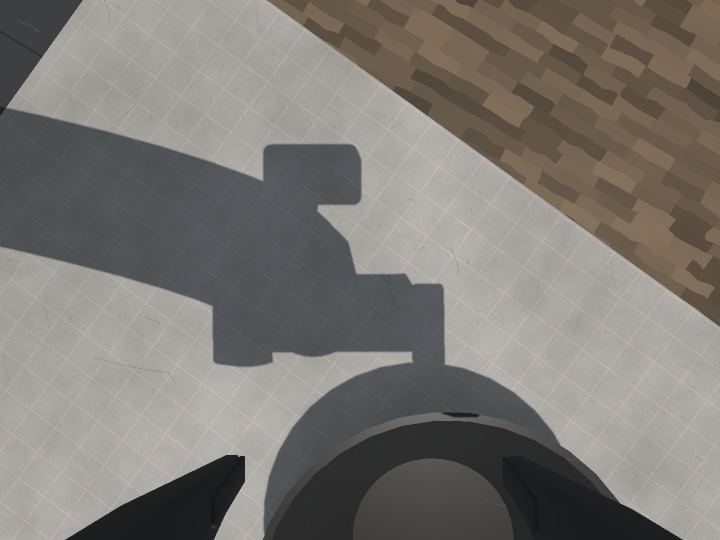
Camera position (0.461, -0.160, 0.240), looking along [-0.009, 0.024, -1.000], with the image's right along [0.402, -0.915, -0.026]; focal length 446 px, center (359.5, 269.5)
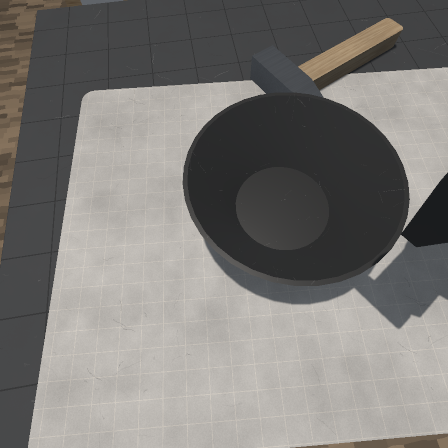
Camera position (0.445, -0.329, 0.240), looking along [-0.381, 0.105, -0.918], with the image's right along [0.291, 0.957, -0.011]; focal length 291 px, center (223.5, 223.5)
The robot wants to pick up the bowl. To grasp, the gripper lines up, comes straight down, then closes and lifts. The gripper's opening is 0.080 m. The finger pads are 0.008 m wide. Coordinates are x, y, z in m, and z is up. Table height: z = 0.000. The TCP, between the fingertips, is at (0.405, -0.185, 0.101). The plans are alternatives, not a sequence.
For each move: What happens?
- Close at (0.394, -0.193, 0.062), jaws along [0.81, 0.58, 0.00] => The fingers miss it, and close on air.
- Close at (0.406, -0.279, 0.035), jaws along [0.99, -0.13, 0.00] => It swings in the fingers, since they grip too far from its center of mass.
